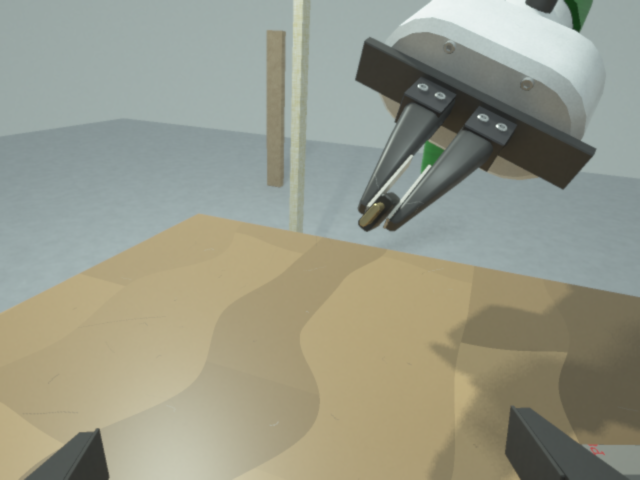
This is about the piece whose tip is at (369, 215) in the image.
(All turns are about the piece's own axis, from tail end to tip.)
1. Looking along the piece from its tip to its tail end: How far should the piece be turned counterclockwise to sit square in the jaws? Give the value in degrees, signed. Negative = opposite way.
12

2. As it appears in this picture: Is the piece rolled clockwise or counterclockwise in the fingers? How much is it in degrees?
Clockwise, 12°
